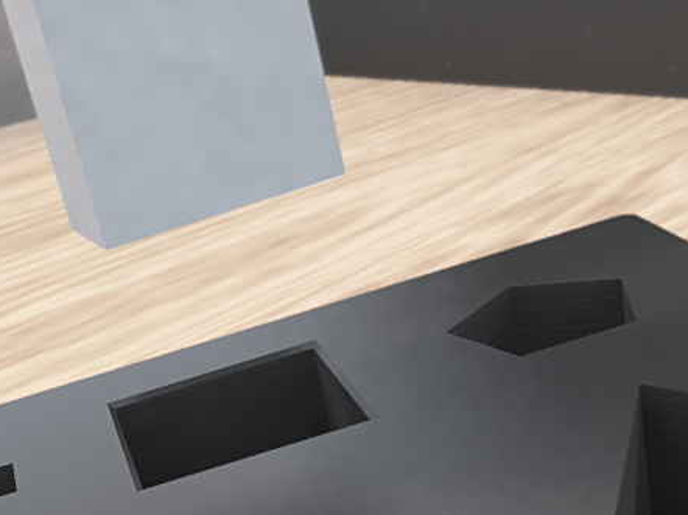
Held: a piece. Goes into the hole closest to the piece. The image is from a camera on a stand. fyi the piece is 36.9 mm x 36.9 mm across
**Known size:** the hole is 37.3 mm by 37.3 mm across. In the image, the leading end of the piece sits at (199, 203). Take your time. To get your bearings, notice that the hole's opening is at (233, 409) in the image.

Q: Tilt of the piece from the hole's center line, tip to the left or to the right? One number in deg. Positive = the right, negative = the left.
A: +1

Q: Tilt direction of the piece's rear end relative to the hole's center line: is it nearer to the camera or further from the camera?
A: Further

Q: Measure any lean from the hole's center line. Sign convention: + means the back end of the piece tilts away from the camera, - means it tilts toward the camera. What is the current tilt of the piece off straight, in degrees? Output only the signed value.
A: +8

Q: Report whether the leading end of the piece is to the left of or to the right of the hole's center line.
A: Right

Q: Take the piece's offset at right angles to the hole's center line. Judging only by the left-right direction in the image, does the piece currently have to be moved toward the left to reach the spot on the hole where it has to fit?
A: Yes

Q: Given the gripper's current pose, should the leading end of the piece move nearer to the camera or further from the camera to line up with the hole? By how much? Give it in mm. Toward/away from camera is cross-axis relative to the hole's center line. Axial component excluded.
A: Nearer, 4 mm

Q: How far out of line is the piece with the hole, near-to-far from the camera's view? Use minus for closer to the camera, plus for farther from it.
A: +4 mm

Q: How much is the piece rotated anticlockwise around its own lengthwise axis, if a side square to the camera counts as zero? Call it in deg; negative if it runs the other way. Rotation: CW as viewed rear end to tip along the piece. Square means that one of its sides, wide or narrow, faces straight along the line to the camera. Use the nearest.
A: +11

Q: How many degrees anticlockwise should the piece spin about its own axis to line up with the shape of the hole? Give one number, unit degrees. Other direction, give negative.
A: -5
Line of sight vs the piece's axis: 83 degrees
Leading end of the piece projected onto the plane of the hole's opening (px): (247, 397)
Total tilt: 8 degrees
